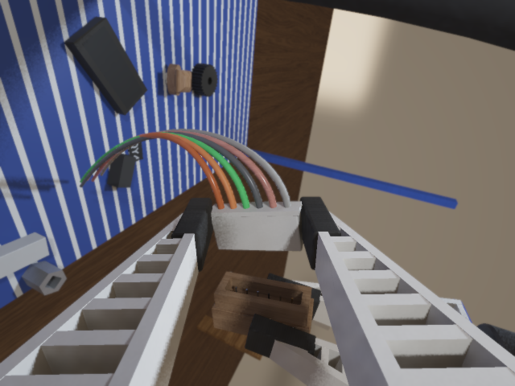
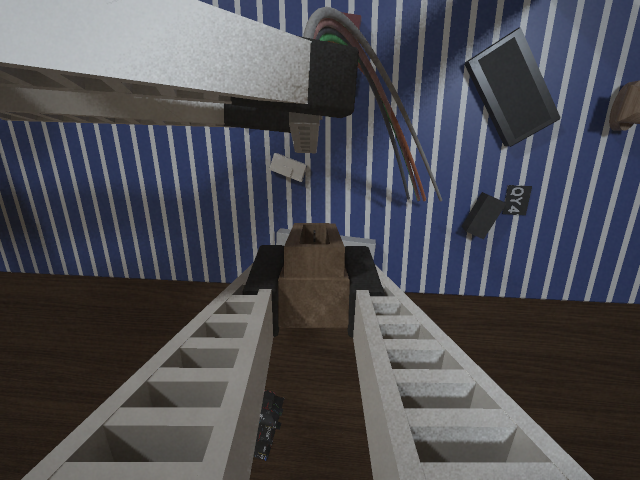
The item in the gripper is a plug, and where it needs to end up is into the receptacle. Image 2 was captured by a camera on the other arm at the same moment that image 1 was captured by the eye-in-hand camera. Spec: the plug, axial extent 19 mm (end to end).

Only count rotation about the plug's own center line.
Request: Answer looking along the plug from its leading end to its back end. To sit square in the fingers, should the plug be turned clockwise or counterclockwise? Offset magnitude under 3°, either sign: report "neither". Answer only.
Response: Clockwise

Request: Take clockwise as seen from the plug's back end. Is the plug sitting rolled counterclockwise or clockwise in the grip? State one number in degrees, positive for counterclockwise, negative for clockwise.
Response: -16
